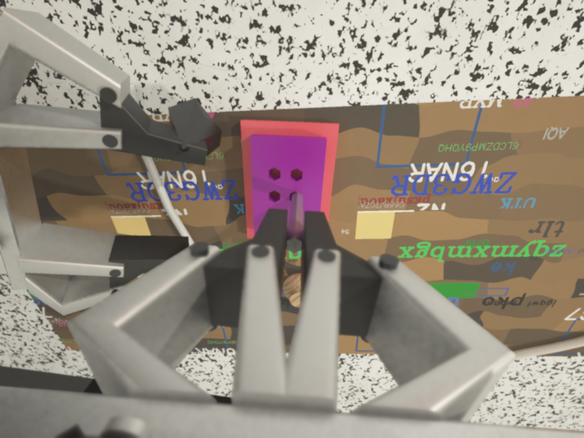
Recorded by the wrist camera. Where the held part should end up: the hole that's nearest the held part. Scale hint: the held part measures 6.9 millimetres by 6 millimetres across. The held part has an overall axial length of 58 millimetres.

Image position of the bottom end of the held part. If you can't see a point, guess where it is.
[297, 197]
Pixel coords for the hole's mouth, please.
[295, 197]
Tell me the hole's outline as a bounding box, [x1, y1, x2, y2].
[289, 191, 301, 203]
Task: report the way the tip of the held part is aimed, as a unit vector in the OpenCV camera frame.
[0.04, -0.36, 0.93]
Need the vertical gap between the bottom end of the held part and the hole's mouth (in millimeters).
0.4 mm
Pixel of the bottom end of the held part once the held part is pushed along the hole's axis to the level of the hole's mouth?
[297, 197]
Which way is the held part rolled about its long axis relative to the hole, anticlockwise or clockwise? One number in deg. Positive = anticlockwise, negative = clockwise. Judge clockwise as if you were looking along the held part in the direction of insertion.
-1
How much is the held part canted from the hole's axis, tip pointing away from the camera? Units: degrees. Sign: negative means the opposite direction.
+5
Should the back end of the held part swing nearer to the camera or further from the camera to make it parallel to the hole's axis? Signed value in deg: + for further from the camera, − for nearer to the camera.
+5
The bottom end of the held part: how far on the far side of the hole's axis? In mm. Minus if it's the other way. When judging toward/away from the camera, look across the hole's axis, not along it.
-0.1
